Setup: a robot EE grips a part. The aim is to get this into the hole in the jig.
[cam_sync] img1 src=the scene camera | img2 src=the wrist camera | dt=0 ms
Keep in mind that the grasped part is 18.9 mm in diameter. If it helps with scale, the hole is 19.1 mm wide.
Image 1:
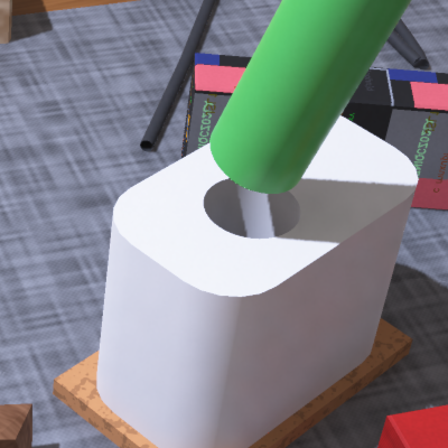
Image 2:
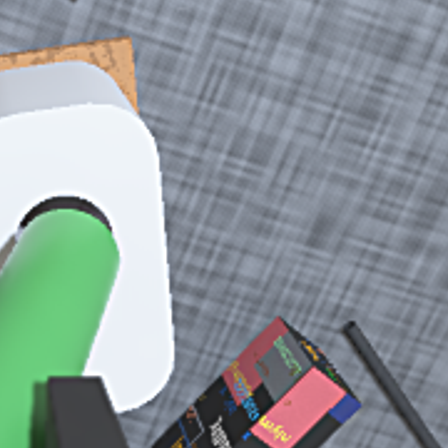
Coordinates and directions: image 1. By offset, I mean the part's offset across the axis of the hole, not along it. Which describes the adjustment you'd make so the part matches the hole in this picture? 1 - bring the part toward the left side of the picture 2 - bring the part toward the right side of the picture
2

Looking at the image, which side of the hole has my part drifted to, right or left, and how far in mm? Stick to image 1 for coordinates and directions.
Left, 1.4 mm

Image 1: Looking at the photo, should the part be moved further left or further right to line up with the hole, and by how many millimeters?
Further right, 1.4 mm

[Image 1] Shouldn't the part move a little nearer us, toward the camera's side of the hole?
No

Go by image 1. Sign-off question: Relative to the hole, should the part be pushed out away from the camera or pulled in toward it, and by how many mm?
Out away from the camera, 1.5 mm

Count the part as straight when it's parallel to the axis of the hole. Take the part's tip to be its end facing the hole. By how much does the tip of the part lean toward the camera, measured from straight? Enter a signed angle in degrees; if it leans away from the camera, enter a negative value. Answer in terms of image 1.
-7°

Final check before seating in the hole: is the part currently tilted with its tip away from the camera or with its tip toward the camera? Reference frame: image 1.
It is tilted with its tip 7° away from the camera.

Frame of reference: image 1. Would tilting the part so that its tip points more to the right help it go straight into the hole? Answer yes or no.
yes

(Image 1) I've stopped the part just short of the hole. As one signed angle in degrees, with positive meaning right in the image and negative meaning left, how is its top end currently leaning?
15°
